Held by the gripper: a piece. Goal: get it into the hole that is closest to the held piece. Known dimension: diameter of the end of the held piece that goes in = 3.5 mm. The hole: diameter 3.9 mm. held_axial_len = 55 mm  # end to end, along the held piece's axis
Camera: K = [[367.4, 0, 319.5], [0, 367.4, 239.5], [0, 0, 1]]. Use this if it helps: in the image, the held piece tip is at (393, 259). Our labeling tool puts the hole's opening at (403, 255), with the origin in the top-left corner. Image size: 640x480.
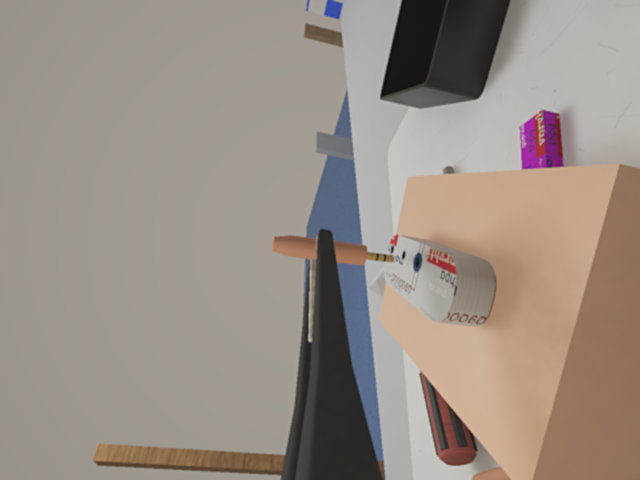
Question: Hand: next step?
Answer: Shift the piece 2.4 mm toward the top of the picture and 2.5 mm away from the viewer. Then guide it straight in.
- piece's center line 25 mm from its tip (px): (340, 252)
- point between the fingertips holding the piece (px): (319, 245)
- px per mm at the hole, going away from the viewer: 0.9
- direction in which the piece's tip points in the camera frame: [0.97, 0.13, 0.19]
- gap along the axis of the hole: 5.7 mm
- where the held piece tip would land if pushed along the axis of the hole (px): (405, 260)
